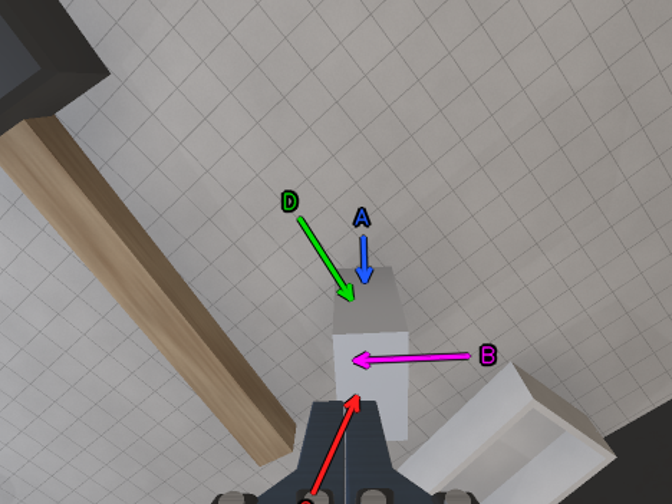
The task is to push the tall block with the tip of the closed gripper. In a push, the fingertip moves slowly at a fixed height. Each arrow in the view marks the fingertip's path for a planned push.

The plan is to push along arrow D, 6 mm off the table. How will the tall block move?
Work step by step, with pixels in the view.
The push goes from (300, 219) to (350, 298).
In the view, it goes mostly down.
The center of mass is at (368, 346). Projected to the push's height, it's at (365, 318).
The push's line passes through the center of mass.
Pushing down, through the center of mass, slides it with almost no turn.
Answer: It slides along with almost no turn.
